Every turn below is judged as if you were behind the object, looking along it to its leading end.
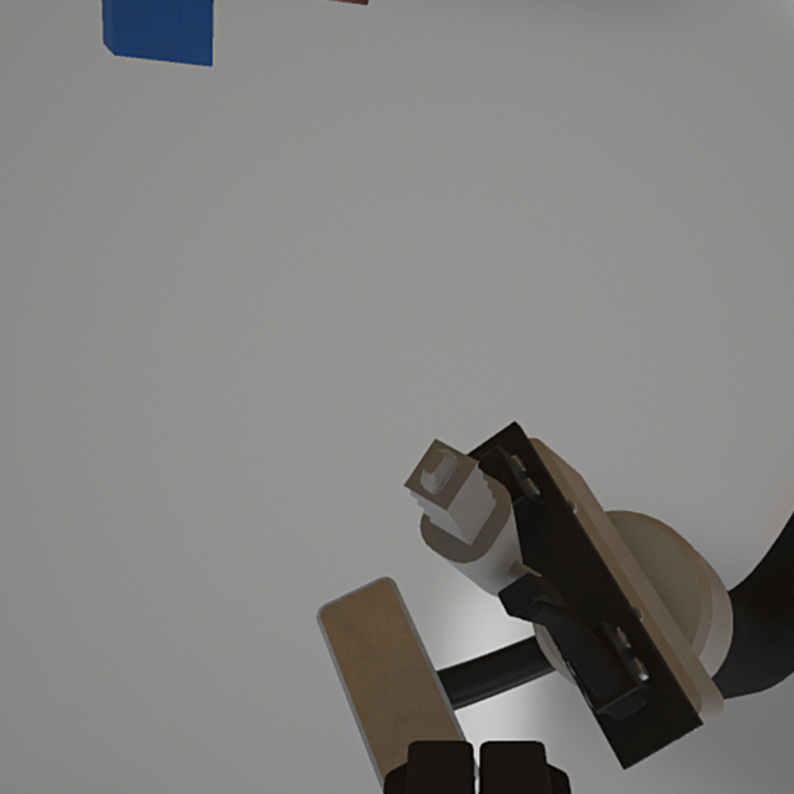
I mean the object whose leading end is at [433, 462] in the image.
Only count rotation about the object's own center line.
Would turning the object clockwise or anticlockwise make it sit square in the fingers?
Anticlockwise
